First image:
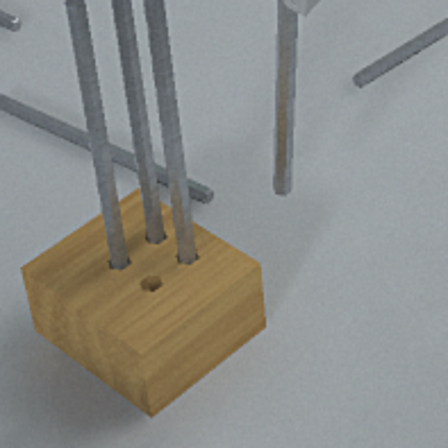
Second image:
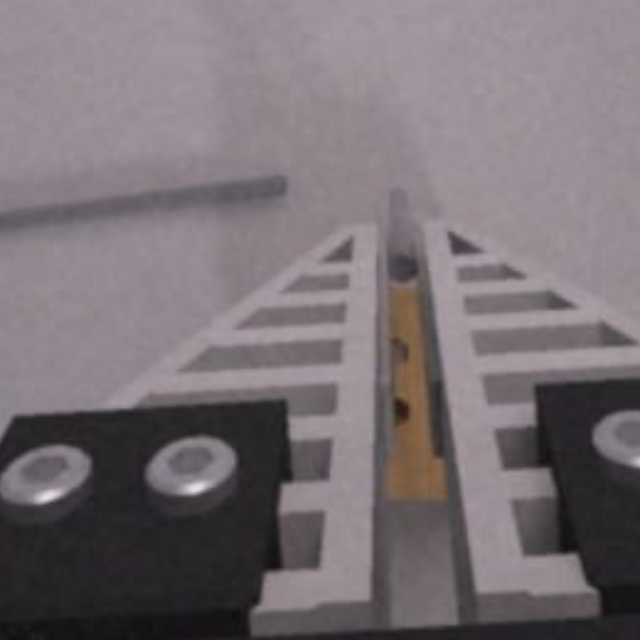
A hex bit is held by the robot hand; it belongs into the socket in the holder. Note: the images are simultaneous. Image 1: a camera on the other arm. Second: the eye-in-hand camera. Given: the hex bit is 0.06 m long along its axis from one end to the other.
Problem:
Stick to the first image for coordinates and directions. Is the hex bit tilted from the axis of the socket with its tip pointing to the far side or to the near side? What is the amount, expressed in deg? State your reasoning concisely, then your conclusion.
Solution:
If it were straight, the hex bit would be seen about 49° from end-on
It's seen about 41° from end-on
Its rear end leans 49 - 41 = 8° to the near side, so its tip points to the far side
So: Far side, 8 degrees
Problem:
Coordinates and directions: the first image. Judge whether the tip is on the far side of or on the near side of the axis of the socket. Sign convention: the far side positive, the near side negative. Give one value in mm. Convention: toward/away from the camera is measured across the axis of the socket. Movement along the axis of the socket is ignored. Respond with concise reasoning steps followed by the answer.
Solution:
The first image: tip at x=282, y=190, socket at x=151, y=283
The second image: tip at x=398, y=196, socket at x=397, y=411
Let g be the gap along the axis, d the offset away from the first image's camera, and s the offset to the right in the first image
s ≈ 25.1 mm
In the first image it looks 13.1 mm out along the axis: 0.72 g + 0.69 d - 0.05 s = 13.1
In the second image it looks -15.8 mm across the axis (right is positive): -0.99 d + 0.17 s = -15.8
Solving: g = 0.5 mm, d = 20.3 mm
So: +20.3
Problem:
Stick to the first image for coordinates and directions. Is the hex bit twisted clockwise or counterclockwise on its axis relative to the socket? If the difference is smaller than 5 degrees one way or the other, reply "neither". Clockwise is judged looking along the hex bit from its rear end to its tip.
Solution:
neither
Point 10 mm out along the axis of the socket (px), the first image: x=144, y=241
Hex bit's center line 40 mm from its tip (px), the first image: x=287, y=31
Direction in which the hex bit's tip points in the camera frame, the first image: [0.01, 0.69, 0.72]
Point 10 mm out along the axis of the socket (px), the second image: x=387, y=430
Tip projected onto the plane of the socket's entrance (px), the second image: x=398, y=196
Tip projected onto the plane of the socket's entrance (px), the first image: x=282, y=191
